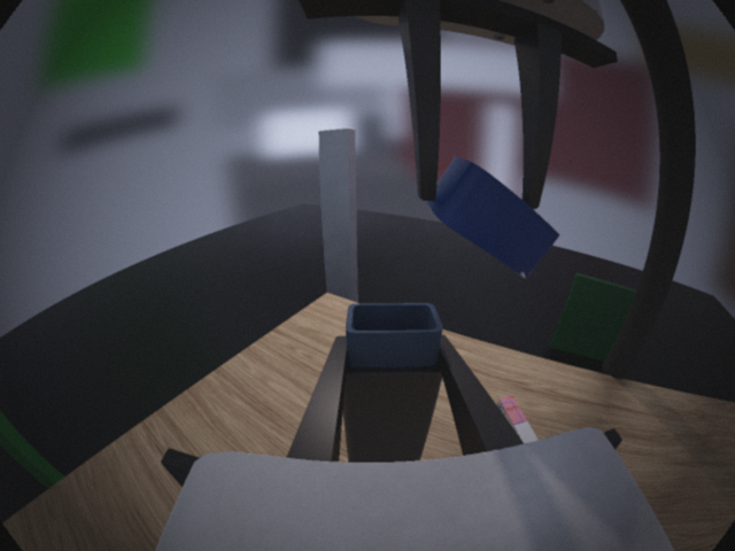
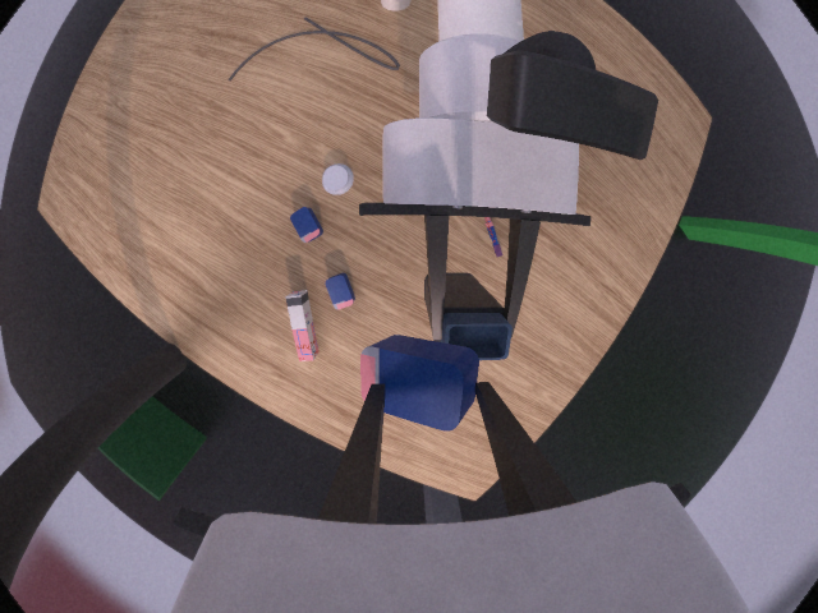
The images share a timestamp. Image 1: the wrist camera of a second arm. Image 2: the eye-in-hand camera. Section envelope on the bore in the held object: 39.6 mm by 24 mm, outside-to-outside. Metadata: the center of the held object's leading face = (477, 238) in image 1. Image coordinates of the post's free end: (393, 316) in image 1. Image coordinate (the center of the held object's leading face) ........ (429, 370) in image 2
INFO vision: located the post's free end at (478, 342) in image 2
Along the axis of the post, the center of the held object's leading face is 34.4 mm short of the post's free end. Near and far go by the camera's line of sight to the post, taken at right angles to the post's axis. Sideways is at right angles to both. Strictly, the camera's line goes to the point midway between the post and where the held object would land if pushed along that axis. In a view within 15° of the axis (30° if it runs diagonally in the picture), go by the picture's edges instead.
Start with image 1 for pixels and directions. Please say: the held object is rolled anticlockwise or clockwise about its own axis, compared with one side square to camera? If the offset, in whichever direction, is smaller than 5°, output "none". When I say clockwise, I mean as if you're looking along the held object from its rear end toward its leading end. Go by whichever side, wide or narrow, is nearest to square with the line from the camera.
anticlockwise
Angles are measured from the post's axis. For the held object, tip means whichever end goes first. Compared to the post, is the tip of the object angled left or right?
Left.
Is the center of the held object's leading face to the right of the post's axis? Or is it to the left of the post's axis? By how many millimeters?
29.8 mm right
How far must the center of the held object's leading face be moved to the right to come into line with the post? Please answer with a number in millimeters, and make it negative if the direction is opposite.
-29.8
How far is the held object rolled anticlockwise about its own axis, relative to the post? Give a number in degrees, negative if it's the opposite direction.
0
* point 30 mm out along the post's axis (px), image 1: (396, 246)
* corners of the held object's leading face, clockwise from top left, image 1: (423, 198), (502, 250), (531, 283), (438, 221)
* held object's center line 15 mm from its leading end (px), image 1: (501, 206)
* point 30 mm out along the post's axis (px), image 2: (492, 369)
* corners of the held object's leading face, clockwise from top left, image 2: (387, 332), (481, 349), (473, 410), (386, 387)
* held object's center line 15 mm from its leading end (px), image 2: (413, 383)
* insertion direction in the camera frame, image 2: [-0.01, -0.31, 0.95]
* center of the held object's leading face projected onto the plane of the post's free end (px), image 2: (424, 338)
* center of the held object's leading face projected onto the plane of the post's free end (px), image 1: (465, 318)
